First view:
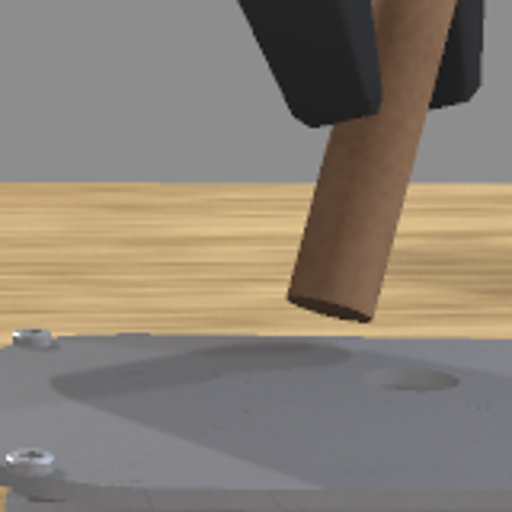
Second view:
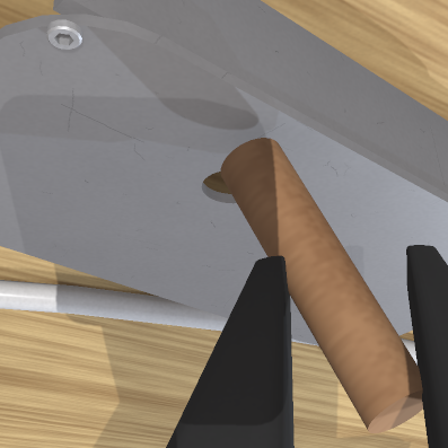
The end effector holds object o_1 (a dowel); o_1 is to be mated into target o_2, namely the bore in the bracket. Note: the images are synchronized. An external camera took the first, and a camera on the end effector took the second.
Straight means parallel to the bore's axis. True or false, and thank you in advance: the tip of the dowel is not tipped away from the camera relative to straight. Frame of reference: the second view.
False
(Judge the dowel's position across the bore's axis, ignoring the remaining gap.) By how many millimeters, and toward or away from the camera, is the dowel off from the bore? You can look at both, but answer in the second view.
14 mm toward the camera.
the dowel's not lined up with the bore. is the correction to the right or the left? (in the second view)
to the left
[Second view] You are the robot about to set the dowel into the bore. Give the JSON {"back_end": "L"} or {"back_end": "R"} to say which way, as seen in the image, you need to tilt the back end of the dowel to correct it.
{"back_end": "L"}
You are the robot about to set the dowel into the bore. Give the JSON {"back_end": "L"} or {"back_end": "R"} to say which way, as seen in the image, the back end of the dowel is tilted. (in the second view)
{"back_end": "R"}
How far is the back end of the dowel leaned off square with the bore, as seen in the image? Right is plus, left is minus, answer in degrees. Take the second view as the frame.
24°
